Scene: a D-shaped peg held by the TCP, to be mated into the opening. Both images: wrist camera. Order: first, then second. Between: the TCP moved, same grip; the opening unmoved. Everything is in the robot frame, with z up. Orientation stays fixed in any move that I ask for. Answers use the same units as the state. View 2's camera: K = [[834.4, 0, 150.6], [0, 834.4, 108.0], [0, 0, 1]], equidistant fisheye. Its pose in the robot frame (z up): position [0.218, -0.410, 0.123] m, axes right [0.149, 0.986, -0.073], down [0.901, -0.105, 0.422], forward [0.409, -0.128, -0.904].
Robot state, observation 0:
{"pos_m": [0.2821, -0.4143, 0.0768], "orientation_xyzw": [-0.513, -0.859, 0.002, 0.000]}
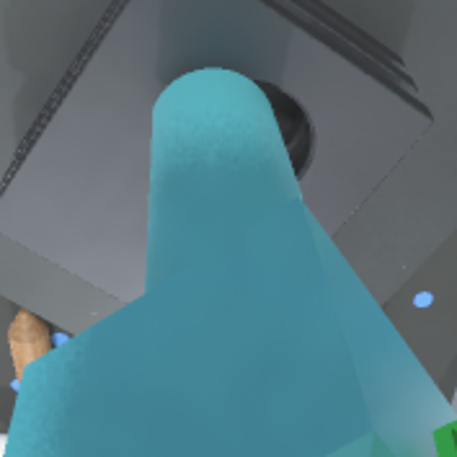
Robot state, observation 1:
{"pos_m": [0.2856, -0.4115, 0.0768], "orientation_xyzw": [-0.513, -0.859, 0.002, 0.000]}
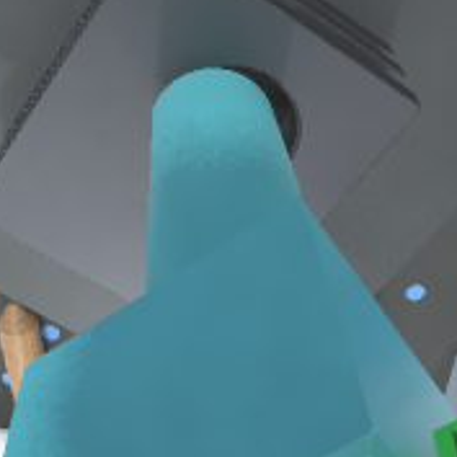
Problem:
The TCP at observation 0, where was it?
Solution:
[0.2821, -0.4143, 0.0768]
